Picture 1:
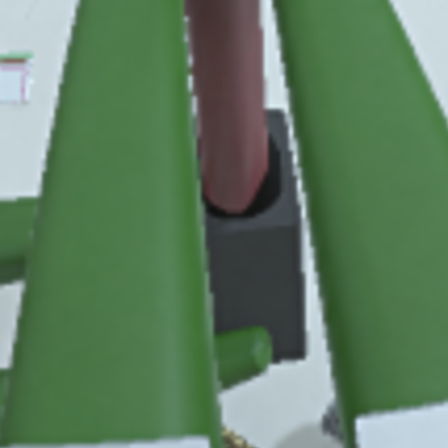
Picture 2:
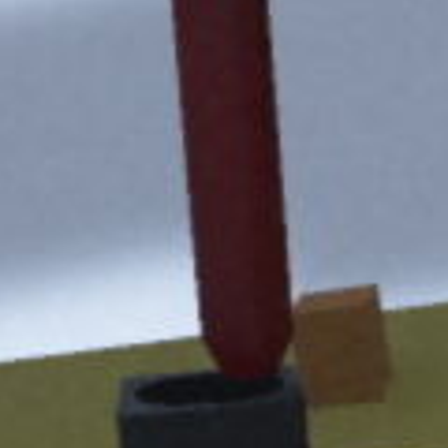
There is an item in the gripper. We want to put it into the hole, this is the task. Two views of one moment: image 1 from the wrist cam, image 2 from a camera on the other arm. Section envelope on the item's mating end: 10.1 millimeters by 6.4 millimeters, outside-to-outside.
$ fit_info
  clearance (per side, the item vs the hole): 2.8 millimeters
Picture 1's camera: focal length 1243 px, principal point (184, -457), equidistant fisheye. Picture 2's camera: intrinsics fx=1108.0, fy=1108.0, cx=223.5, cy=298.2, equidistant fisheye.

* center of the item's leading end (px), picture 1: (237, 193)
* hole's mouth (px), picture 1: (234, 170)
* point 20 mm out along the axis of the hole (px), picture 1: (224, 75)
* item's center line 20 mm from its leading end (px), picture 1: (230, 97)
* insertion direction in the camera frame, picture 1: [0.09, 0.89, 0.44]
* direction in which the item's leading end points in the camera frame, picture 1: [0.07, 0.89, 0.44]
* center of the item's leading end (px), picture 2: (250, 373)
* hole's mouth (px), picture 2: (209, 387)
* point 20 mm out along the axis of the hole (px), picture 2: (192, 197)
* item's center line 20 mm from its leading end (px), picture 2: (234, 181)
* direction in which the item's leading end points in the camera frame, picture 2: [0.08, 0.98, 0.17]
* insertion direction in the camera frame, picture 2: [0.08, 0.98, 0.19]
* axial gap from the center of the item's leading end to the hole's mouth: 1.2 mm
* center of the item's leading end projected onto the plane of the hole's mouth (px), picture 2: (251, 384)
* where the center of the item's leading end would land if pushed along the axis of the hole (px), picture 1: (237, 198)
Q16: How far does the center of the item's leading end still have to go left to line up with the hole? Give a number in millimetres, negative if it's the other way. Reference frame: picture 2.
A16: 4.4
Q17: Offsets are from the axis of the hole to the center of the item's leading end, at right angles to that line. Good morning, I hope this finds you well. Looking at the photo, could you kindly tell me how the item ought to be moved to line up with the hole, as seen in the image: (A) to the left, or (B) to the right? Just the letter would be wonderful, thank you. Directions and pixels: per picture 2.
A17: A
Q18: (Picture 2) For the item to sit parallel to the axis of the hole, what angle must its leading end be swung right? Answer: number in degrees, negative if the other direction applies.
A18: 0.0
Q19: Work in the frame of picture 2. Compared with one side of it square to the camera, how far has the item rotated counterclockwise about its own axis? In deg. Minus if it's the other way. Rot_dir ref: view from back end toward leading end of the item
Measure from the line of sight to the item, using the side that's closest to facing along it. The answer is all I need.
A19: -25.8
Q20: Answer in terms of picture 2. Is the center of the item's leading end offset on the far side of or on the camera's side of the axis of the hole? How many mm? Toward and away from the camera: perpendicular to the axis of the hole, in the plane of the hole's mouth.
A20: 0.1 mm to the far side
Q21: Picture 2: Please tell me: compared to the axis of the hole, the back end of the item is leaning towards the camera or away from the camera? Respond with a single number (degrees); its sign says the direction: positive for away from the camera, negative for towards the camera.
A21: 1.1
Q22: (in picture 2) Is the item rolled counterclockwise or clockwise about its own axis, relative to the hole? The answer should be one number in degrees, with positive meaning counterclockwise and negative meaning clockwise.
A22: -28.1
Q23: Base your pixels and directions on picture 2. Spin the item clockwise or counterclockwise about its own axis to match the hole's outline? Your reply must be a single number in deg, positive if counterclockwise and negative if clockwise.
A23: 28.1
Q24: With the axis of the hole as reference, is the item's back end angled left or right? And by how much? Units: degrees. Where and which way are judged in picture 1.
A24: 1.1° right
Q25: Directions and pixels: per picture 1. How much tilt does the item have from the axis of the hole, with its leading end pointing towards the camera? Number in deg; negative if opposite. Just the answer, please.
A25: -0.1
